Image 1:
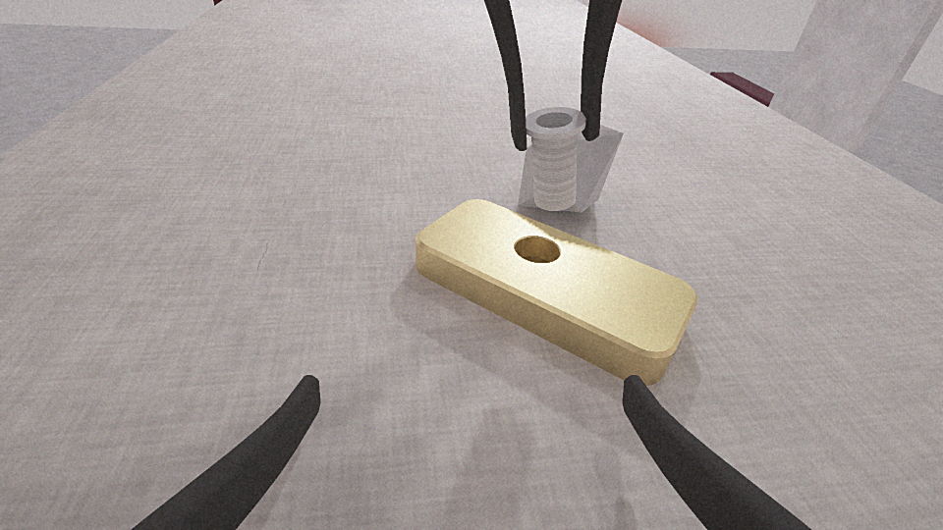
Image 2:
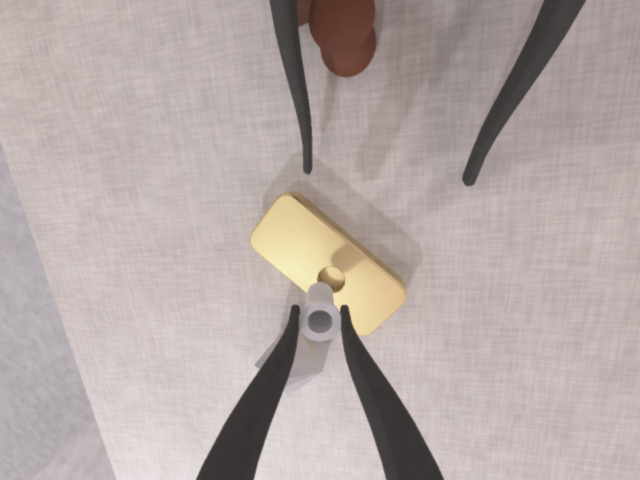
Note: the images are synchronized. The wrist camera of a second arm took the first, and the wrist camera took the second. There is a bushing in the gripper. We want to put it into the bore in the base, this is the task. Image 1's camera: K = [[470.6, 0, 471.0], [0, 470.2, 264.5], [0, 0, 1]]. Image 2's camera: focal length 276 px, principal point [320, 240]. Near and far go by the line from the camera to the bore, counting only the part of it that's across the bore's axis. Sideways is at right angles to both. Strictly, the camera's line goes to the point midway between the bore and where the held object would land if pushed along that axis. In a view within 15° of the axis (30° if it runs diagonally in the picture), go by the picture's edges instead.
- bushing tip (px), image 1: [554, 199]
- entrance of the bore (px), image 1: [537, 248]
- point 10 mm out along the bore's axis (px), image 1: [541, 227]
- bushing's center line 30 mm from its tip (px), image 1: [554, 121]
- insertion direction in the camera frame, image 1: [-0.07, 0.79, 0.61]
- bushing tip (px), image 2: [319, 294]
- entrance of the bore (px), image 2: [331, 280]
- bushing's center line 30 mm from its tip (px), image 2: [319, 321]
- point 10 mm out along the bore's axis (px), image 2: [328, 286]
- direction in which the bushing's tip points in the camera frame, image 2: [0.00, -0.22, 0.97]
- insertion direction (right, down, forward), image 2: [0.19, -0.25, 0.95]
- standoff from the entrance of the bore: 23.1 mm
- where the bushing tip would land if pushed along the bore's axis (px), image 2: [326, 278]
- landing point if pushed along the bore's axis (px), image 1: [544, 250]
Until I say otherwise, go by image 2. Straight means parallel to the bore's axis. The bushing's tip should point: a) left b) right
b
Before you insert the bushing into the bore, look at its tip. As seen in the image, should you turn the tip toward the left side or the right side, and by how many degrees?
The right side, 10 degrees
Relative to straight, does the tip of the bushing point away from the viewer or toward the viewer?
away
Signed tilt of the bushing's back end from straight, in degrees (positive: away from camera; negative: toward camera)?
-6°
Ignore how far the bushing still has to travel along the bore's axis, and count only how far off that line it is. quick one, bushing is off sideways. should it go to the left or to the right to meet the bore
to the right
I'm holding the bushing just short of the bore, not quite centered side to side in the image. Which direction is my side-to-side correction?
Rightward.
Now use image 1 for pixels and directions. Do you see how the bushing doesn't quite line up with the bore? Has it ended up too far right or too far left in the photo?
It's ended up too far right.
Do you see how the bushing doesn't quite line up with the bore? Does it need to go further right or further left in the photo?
It needs to go further left.
